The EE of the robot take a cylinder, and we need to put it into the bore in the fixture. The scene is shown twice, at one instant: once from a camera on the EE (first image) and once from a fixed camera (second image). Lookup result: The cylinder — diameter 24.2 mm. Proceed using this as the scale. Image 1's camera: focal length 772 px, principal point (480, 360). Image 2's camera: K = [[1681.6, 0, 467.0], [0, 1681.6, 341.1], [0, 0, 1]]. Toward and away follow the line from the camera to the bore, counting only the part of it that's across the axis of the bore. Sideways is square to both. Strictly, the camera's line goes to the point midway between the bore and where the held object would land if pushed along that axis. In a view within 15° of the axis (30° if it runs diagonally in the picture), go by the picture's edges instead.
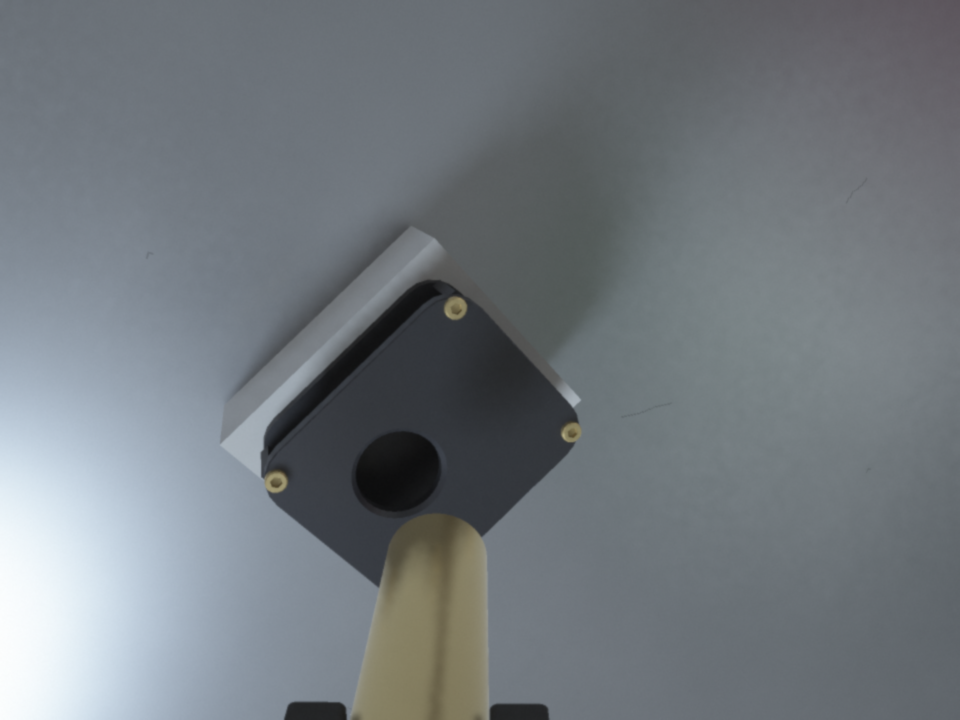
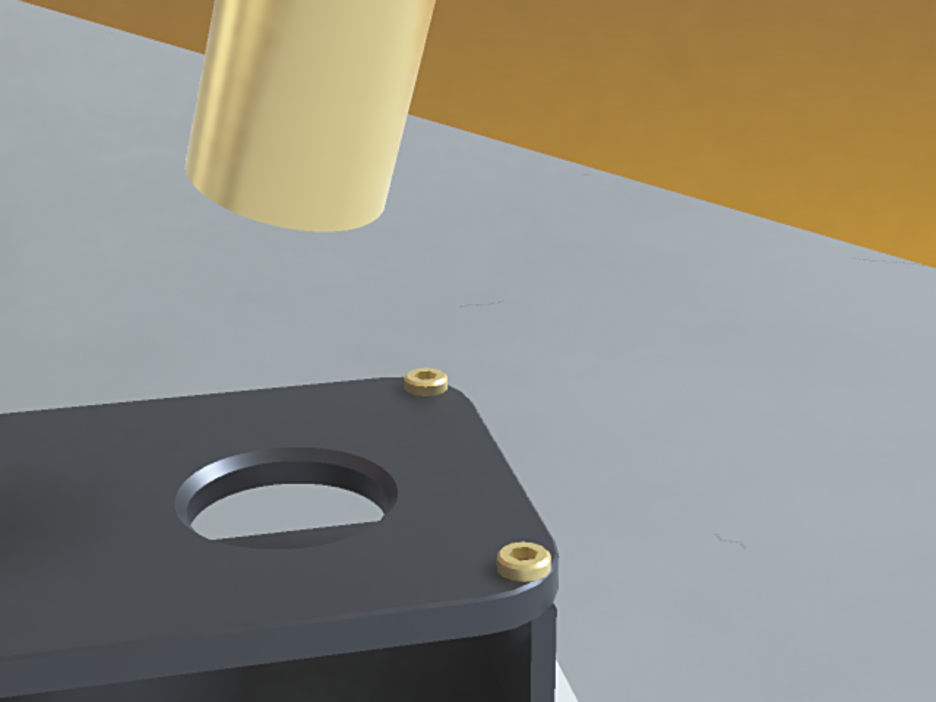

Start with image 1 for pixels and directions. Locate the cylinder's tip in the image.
(437, 558)
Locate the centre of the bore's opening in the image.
(400, 473)
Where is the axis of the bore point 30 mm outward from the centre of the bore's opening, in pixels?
(421, 521)
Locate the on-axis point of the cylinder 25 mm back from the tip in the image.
(430, 620)
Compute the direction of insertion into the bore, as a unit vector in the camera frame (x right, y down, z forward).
[-0.27, -0.26, 0.93]
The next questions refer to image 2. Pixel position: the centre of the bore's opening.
(286, 495)
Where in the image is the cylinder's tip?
(286, 182)
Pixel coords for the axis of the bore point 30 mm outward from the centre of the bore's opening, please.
(276, 269)
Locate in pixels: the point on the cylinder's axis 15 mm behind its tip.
(311, 67)
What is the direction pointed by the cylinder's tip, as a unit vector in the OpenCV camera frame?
[-0.24, 0.85, 0.48]
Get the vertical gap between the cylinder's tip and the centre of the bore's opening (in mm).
38.9
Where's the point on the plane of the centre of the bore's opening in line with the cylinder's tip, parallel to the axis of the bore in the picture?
(299, 473)
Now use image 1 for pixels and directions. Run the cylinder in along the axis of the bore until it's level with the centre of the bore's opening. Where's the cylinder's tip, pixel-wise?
(407, 491)
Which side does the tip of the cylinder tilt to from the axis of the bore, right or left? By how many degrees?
15 degrees right
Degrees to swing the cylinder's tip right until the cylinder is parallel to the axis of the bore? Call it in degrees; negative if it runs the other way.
-15
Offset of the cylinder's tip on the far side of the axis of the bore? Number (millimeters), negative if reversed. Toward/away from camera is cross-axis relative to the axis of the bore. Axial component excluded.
6.0
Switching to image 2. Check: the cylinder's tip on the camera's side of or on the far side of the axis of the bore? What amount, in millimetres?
5.8 mm to the far side
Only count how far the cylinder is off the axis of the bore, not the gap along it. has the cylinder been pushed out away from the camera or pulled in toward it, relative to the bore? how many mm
pushed out away from the camera, 5.8 mm
